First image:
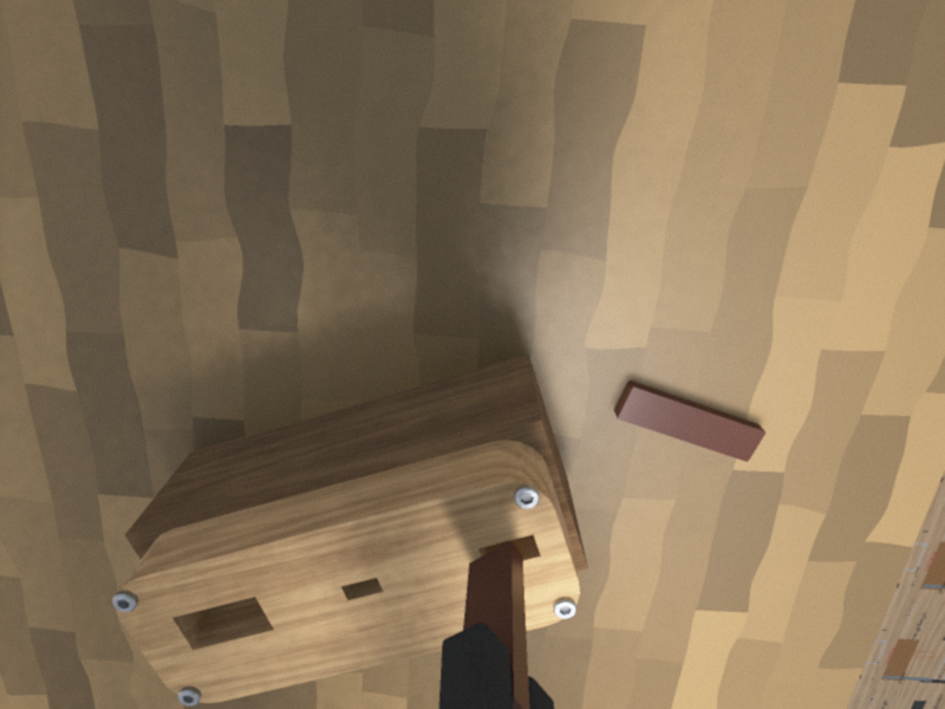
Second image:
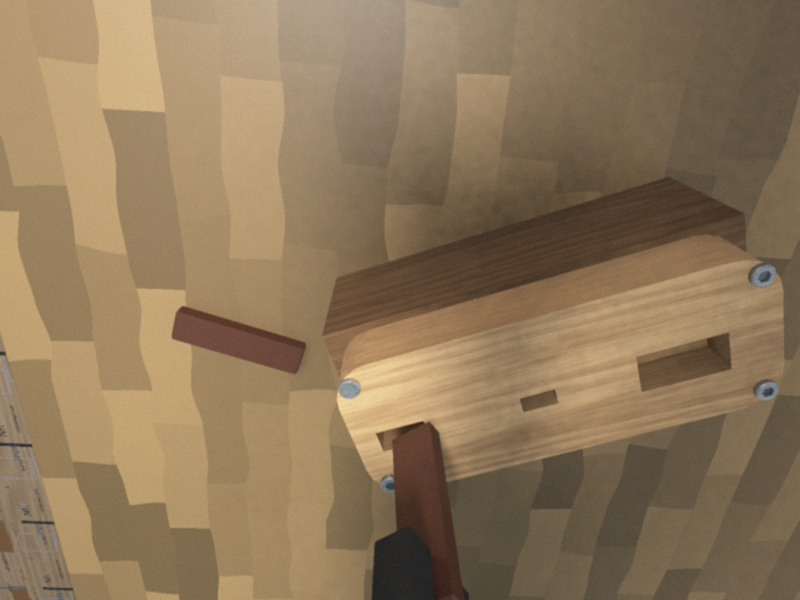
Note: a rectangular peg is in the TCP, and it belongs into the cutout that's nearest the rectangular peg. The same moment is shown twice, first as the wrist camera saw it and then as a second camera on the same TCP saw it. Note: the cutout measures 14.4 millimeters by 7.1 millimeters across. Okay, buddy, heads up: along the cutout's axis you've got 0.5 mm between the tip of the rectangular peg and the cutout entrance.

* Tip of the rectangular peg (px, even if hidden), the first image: [495, 557]
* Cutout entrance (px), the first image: [509, 552]
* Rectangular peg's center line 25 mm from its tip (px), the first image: [494, 625]
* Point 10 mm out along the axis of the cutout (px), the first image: [511, 580]
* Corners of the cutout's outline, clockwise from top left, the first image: [478, 548], [533, 534], [541, 556], [486, 569]
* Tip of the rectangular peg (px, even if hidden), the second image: [415, 433]
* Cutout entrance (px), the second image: [403, 436]
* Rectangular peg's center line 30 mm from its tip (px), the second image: [424, 525]
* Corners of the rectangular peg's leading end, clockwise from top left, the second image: [396, 438], [428, 422], [434, 429], [402, 445]
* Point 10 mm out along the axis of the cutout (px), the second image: [403, 460]
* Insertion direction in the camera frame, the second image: [-0.01, -0.43, 0.90]
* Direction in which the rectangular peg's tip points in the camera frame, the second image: [-0.05, -0.53, 0.85]
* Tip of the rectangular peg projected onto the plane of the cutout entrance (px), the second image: [415, 432]
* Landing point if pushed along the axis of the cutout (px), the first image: [495, 556]
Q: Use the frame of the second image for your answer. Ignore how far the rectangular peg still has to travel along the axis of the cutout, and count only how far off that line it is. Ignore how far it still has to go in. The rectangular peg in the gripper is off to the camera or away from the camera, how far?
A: To the camera, 1.1 mm.
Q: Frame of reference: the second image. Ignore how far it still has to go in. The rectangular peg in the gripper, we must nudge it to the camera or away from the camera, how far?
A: Away from the camera, 1.1 mm.
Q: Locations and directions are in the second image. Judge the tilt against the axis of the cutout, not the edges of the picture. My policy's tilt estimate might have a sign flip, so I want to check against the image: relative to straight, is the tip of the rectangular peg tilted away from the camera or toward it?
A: The tip is tilted toward the camera.
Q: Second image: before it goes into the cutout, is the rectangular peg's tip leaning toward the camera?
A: yes
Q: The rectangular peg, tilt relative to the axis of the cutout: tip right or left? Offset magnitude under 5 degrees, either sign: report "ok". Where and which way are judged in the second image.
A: ok
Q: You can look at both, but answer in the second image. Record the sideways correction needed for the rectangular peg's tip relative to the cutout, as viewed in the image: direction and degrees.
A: Right, 2.1°
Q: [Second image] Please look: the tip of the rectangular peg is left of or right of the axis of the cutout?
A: Right
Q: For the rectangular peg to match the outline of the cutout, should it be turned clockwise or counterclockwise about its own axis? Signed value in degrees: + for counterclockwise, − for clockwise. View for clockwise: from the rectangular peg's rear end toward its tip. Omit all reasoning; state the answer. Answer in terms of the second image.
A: -15.6
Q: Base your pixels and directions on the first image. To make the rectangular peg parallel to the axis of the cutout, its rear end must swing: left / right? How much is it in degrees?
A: Right, 1.9 degrees
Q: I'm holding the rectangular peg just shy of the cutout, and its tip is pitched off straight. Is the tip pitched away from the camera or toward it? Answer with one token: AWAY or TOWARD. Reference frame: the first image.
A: AWAY
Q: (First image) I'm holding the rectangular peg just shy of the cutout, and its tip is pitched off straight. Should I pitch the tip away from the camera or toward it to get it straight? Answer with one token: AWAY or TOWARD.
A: TOWARD
